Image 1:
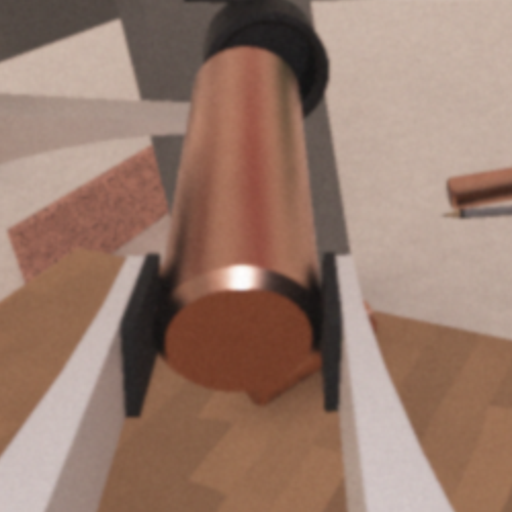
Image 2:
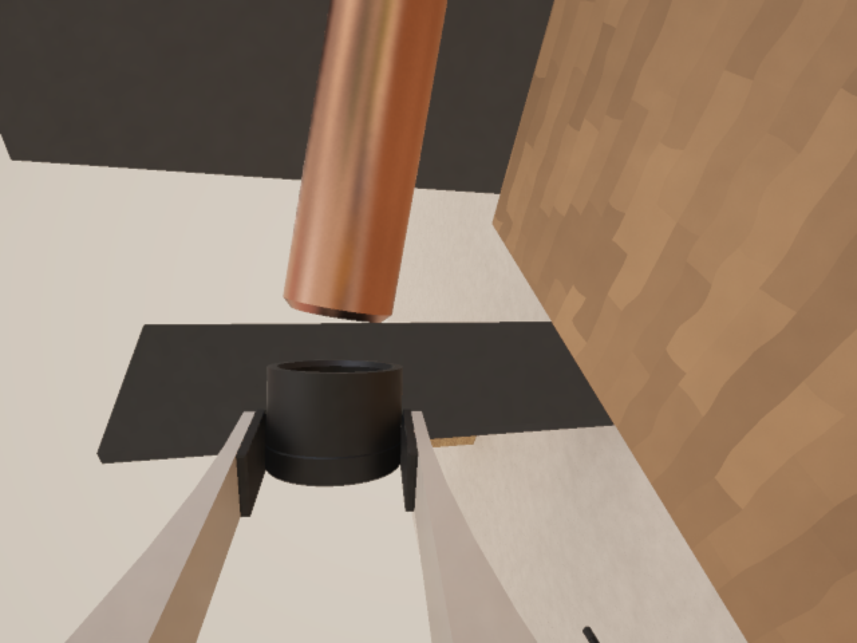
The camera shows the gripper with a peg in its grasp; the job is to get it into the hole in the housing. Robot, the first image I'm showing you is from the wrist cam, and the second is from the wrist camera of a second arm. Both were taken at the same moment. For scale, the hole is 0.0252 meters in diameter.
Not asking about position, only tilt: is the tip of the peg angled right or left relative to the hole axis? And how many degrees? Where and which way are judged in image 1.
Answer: Right, 6°

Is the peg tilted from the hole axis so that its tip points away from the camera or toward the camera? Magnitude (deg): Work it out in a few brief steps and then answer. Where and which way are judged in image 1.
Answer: Tip at (246, 91)
50 mm back along its center line: (243, 220)
If it were straight, that would be at (264, 183)
The difference has a component of 32.4 px away from the camera
At about 4.99 px/mm, that's 32.4 / 4.99 = 6.5 mm
Its tail end leans asin(6.5 / 50) = 7° that way, so its tip points toward the camera
Answer: Toward, 7°

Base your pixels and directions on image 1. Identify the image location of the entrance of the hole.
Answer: (268, 73)

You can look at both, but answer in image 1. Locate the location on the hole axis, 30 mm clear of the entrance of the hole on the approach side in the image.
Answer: (280, 114)

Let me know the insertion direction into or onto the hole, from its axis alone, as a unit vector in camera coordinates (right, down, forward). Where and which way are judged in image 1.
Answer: [-0.22, -0.34, 0.92]

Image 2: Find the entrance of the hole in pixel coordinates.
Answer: (336, 365)

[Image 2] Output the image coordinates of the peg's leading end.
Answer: (337, 314)

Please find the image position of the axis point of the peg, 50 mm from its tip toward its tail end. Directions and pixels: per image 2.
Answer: (374, 94)

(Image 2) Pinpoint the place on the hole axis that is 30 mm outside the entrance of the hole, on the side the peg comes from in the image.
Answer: (339, 242)

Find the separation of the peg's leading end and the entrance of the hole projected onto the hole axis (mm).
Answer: 12.5 mm

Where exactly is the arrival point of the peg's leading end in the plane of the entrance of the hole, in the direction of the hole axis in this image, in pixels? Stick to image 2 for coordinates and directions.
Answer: (336, 368)

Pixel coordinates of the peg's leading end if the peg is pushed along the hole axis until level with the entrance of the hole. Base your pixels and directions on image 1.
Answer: (243, 75)
